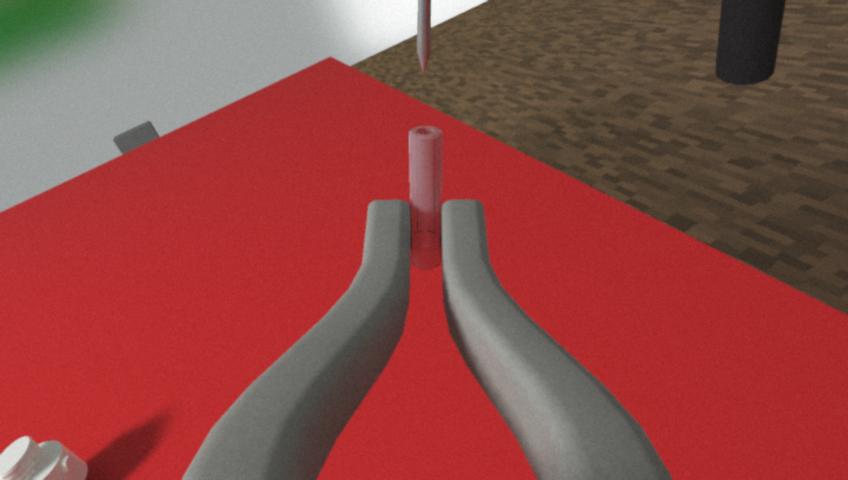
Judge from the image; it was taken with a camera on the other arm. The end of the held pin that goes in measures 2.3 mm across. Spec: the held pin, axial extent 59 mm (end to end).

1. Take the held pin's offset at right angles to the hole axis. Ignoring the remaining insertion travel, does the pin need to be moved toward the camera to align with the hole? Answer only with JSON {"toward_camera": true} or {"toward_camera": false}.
{"toward_camera": true}

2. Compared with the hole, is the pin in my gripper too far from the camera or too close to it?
It's too far from the camera.

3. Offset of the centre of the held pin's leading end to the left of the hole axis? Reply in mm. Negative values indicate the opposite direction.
0.3
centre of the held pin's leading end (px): [423, 72]
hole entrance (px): [425, 130]
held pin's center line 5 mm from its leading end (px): [424, 42]
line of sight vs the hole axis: 69 degrees
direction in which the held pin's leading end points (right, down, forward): [-0.01, 0.85, 0.53]
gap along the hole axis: 10.1 mm
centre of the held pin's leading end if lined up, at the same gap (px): [425, 74]
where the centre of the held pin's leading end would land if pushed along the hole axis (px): [424, 128]
